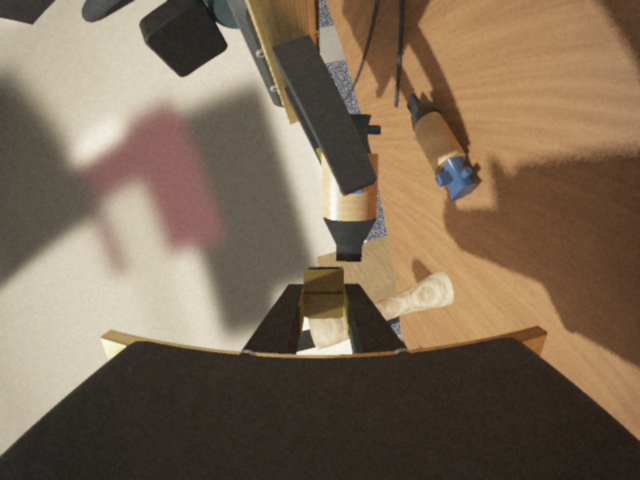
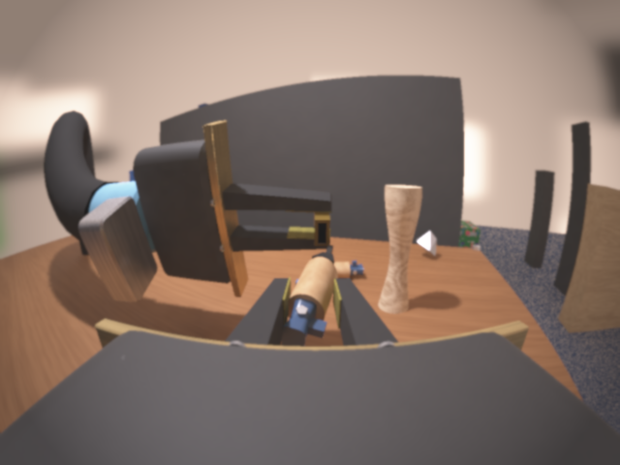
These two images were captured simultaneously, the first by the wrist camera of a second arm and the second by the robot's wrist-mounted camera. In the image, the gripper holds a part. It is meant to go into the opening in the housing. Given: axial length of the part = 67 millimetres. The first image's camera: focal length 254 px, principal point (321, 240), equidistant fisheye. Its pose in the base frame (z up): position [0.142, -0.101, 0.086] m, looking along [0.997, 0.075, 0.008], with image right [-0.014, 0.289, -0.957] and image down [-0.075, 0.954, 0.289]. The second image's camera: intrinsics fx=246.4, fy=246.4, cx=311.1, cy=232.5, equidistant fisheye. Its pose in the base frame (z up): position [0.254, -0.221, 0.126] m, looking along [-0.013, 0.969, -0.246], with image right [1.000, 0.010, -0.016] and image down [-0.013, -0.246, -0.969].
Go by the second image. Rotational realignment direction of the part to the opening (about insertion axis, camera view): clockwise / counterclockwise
counterclockwise
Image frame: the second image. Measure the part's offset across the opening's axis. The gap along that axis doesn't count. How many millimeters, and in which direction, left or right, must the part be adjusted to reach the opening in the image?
3.8 mm, left
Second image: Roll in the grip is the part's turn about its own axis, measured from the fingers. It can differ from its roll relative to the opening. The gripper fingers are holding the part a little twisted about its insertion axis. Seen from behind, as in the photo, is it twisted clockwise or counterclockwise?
Clockwise
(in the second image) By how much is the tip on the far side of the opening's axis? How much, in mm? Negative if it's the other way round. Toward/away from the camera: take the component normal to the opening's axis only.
12.7
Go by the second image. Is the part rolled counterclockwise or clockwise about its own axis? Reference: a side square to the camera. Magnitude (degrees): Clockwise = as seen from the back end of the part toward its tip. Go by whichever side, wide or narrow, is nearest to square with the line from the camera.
10° counterclockwise
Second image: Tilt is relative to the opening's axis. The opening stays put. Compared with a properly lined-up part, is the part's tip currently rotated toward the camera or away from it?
The tip is rotated 2° away from the camera.
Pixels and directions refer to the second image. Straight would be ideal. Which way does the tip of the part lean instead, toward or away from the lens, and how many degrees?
Away from the lens, 2°
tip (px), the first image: (348, 260)
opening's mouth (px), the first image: (323, 268)
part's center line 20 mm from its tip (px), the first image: (349, 220)
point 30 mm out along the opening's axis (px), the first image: (322, 203)
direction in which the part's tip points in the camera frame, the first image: [0.02, 0.94, 0.35]
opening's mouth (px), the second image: (322, 233)
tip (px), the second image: (330, 252)
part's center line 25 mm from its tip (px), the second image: (319, 278)
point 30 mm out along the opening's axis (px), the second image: (324, 264)
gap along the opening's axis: 2.6 mm
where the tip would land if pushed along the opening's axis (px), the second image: (329, 250)
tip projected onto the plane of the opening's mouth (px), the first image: (348, 265)
